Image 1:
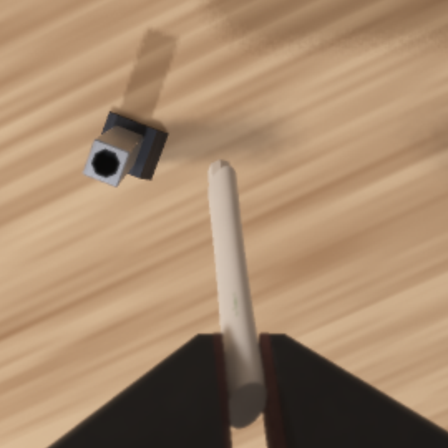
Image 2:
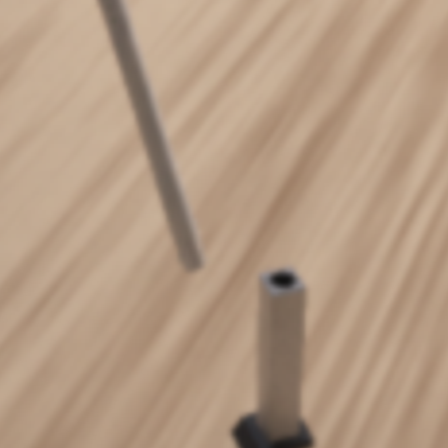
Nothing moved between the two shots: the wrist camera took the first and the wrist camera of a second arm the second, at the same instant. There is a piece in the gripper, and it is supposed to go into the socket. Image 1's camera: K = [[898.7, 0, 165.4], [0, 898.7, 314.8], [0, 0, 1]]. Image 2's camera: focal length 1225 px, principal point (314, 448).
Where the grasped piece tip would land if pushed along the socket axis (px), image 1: (219, 160)
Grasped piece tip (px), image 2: (195, 267)
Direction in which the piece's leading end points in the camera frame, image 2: [0.23, 0.82, 0.52]
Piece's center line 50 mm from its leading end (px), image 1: (235, 305)
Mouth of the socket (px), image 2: (282, 280)
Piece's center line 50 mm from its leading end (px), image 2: (119, 25)
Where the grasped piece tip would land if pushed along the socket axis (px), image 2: (197, 331)
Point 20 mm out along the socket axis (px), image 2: (285, 206)
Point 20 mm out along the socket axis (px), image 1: (94, 173)
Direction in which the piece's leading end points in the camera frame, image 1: [0.00, -0.59, 0.81]
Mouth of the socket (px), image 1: (105, 163)
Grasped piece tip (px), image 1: (220, 169)
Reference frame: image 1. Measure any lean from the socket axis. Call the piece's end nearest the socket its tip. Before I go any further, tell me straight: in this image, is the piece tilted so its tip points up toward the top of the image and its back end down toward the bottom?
Yes
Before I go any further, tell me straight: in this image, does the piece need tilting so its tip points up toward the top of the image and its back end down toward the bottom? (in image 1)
No
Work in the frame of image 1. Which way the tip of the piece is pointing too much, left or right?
It points too much to the left.
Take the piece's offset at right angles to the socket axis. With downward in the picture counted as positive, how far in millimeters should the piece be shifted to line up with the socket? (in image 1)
+1 mm
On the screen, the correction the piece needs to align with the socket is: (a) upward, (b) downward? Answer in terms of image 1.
(b) downward
